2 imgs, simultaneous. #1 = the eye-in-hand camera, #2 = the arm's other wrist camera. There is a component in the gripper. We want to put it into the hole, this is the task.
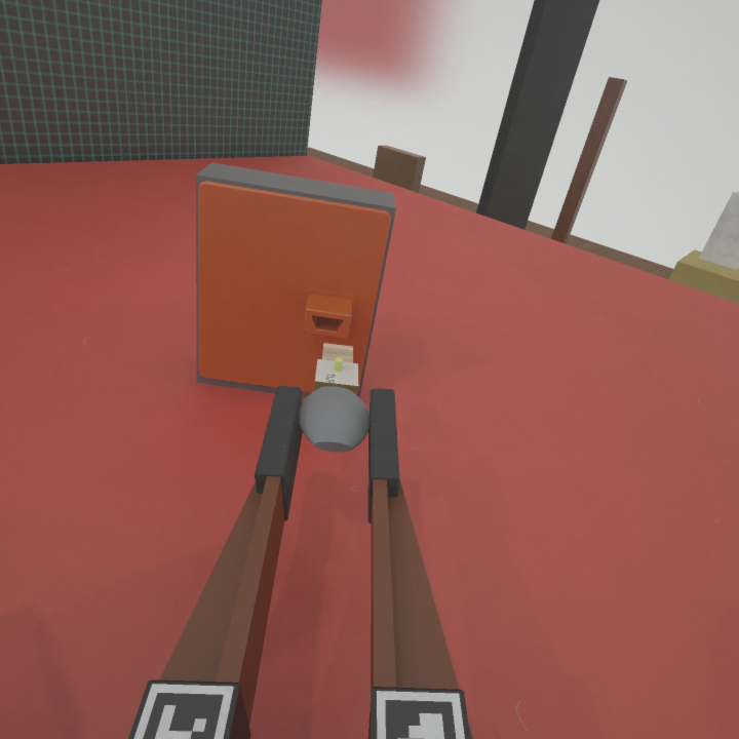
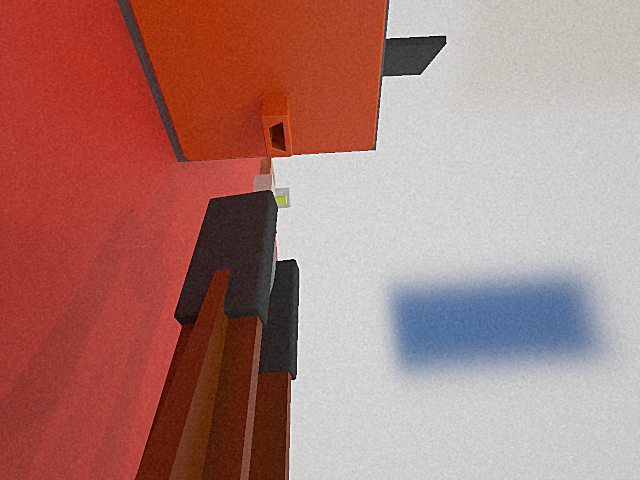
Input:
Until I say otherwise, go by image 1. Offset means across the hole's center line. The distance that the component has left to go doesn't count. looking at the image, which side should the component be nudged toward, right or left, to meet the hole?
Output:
left
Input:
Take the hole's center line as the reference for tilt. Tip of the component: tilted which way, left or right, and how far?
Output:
2° to the left
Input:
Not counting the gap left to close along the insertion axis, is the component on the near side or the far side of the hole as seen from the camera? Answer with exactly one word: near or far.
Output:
far
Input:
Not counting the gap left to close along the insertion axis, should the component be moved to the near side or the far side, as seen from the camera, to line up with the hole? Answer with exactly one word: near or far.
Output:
near
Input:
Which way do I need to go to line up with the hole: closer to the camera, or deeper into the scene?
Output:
Closer to the camera.
